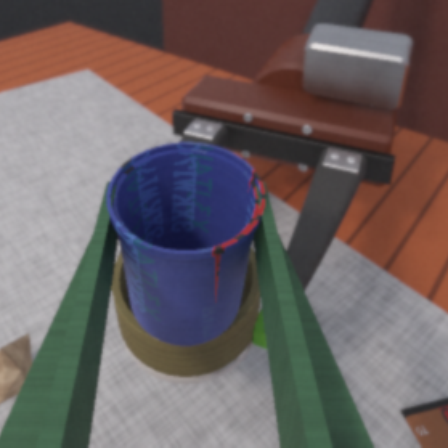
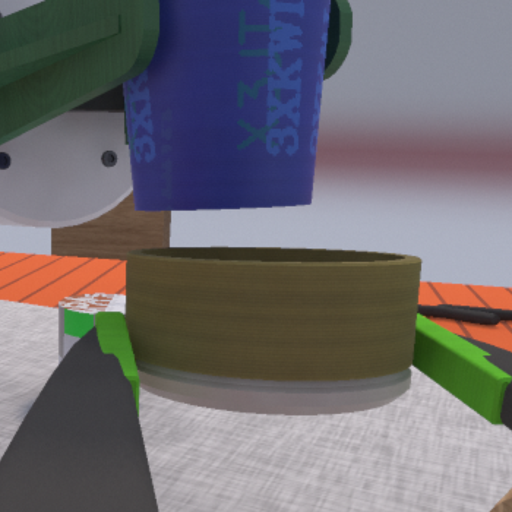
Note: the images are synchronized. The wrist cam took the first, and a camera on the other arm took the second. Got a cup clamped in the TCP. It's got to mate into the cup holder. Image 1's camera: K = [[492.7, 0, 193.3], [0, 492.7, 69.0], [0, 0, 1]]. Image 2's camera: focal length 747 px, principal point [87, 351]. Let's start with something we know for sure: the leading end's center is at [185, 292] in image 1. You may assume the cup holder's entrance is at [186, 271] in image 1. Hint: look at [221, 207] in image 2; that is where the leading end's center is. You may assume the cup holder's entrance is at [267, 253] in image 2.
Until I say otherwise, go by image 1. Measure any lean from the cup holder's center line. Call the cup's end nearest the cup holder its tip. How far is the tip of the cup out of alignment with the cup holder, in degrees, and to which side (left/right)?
3 degrees, left
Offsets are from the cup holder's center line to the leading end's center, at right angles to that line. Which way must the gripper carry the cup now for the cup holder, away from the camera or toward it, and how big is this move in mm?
Away from the camera, 14.8 mm.
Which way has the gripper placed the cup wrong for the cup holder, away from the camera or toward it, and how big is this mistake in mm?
Toward the camera, 14.8 mm.
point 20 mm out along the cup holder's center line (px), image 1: [183, 230]
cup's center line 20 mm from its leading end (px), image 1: [185, 248]
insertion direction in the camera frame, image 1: [0.04, 0.87, 0.48]
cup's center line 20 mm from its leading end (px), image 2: [221, 101]
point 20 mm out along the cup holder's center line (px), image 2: [273, 140]
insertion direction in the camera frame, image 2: [-0.01, 0.98, 0.18]
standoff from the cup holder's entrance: 8.4 mm
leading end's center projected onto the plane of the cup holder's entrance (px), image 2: [219, 249]
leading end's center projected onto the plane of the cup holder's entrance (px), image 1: [186, 309]
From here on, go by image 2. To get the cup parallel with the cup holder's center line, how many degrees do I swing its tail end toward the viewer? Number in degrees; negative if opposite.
-2
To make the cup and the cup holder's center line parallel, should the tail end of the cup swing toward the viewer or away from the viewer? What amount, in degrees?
2° away
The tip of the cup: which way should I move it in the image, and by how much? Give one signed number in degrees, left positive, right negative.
2°
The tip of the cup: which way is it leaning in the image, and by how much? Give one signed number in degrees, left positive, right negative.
-2°
